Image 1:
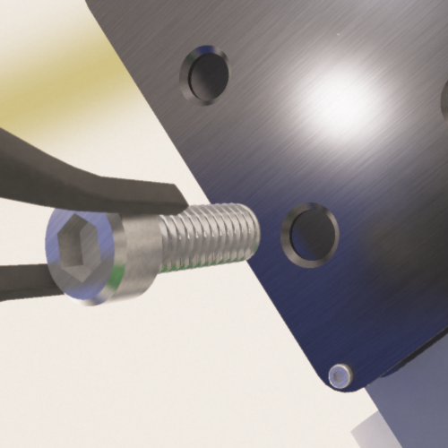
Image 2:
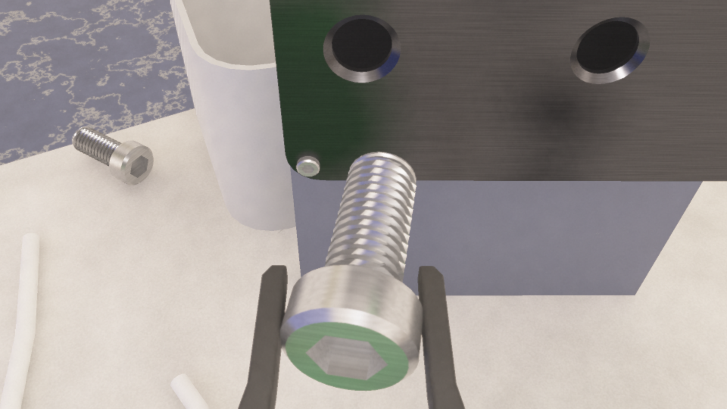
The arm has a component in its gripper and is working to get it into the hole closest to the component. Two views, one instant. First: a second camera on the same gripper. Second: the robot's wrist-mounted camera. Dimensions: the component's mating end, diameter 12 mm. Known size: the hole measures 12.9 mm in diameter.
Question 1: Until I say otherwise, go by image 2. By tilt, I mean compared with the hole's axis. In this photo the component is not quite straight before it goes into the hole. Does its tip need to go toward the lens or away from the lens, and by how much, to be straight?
Toward the lens, 2.5°
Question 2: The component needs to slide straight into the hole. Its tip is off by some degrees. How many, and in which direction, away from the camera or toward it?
2.5 degrees, away from the camera.
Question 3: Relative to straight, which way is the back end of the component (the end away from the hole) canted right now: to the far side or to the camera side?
Camera side
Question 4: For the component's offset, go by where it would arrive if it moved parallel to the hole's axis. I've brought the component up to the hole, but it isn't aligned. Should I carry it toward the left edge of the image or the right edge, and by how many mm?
The left edge, 3.0 mm
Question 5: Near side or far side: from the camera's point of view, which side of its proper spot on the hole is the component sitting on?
Far side
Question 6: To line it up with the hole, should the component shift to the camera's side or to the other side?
the camera's side
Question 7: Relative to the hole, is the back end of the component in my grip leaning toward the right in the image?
No
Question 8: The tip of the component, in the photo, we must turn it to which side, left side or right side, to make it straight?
left
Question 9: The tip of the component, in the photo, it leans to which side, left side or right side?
right
